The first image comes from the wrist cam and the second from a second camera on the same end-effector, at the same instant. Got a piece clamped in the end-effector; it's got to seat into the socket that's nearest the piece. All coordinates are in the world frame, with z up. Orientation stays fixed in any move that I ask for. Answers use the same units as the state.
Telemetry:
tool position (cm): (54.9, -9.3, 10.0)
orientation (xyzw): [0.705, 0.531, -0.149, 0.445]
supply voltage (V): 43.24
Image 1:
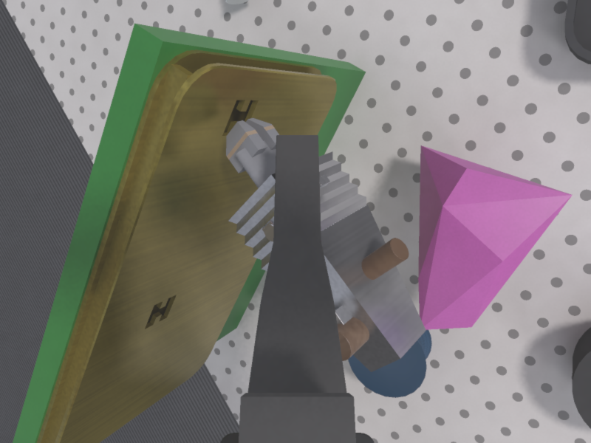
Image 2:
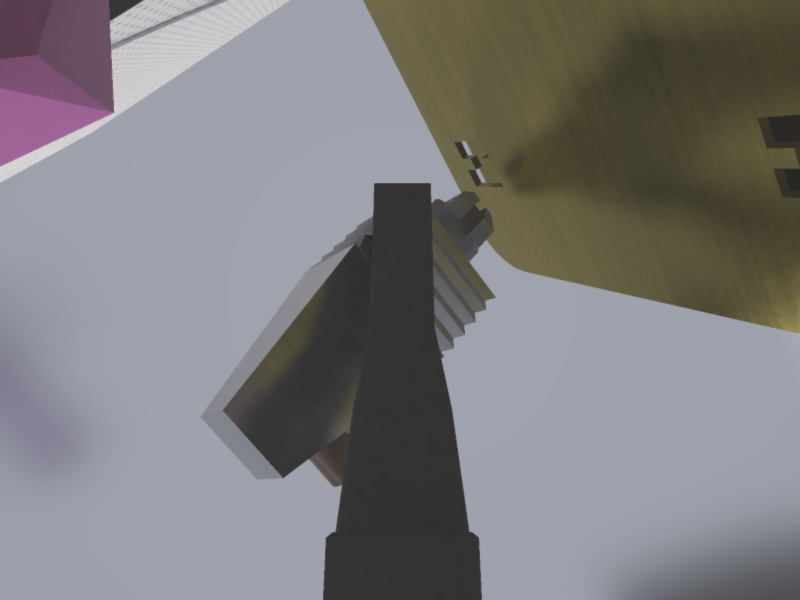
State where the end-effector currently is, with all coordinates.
(54.9, -9.3, 10.0)
